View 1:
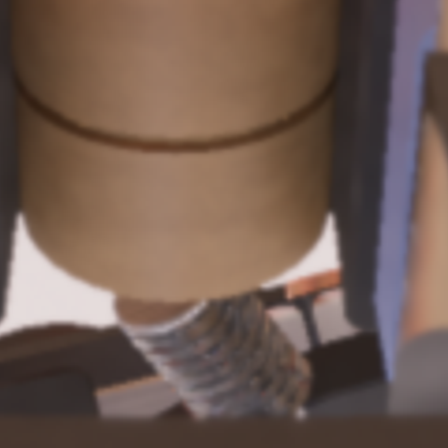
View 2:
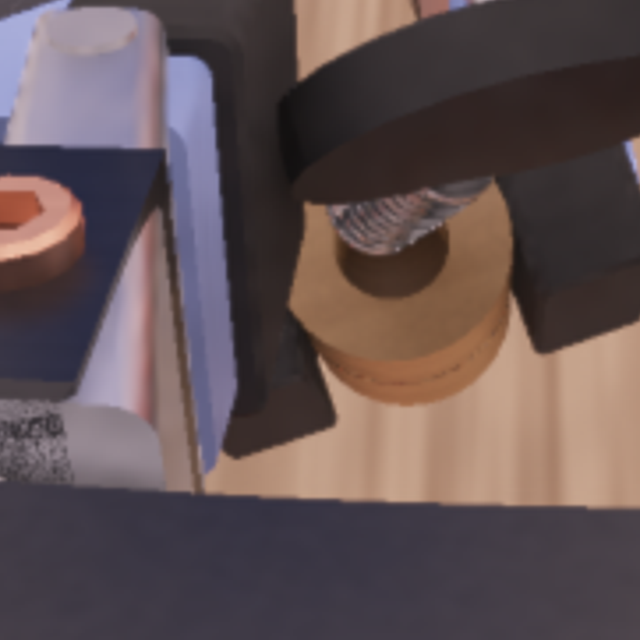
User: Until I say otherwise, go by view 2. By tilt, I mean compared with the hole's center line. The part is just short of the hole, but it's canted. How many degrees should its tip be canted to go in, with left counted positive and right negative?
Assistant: -30°

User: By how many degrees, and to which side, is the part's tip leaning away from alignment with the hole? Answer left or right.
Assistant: 30 degrees, left

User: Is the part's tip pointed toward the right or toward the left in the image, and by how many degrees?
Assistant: Toward the left, 30°

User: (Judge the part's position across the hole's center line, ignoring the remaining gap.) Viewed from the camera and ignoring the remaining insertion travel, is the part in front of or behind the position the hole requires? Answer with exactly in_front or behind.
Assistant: behind

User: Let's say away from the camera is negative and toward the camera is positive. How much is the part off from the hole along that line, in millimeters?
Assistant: -2.1 mm

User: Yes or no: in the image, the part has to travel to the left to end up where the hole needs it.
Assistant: No

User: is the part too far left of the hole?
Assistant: yes

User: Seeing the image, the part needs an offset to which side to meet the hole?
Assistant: The right
